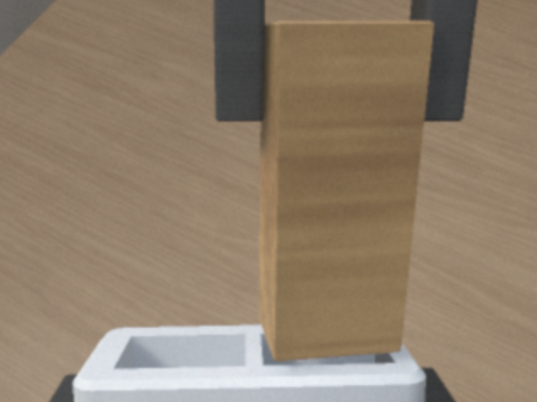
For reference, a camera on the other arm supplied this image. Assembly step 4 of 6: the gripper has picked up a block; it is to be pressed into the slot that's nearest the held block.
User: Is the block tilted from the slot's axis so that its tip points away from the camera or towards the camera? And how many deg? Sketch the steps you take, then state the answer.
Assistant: If it were straight, the block would be seen about 70° from end-on
It's seen about 61° from end-on
Its rear end leans 70 - 61 = 9° towards the camera, so its tip points away from the camera
=> Away, 9°
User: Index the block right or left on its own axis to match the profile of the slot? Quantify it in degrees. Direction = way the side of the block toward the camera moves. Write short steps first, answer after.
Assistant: Across its tip, its midline runs from [268, 340] to [382, 331]
Matched to the slot, that would run from [267, 336] to [384, 335]
So it's rolled about 8° right
=> Left, 8°
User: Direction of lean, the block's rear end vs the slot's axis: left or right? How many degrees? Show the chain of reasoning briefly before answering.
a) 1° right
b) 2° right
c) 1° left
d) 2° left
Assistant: Tip at [326, 335]
50 mm back along its center line: [337, 119]
If it were straight, that would be at [326, 117]
The difference has a component of 9.9 px right
At about 4.78 px/mm, that's 9.9 / 4.78 = 2.1 mm
Its rear end leans asin(2.1 / 50) = 2° that way, so its tip points left
=> b
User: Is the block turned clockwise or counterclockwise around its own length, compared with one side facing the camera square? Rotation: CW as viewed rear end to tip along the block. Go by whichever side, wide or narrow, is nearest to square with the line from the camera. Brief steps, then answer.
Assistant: Across its tip, its midline runs from [268, 340] to [382, 331]
Square to the camera, that would run from [267, 331] to [386, 340]
So it's rolled about 17° counterclockwise
=> Counterclockwise
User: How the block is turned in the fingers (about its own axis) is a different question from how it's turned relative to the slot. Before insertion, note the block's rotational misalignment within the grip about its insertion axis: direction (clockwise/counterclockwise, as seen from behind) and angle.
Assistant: Counterclockwise, 8°
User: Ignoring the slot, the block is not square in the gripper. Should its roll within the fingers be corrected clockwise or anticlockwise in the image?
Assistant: Clockwise
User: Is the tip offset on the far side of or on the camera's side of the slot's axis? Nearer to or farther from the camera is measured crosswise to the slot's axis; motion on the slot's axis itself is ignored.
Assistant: Camera's side
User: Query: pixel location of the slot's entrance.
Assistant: [323, 347]
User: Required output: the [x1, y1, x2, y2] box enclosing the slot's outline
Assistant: [260, 331, 396, 366]
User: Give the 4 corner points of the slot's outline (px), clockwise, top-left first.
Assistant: [260, 333], [375, 331], [396, 363], [262, 366]
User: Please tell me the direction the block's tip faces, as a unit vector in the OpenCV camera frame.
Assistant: [0.00, 0.94, 0.33]
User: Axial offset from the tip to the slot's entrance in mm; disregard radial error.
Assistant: 4.0 mm
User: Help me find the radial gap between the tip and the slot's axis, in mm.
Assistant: 3.2 mm
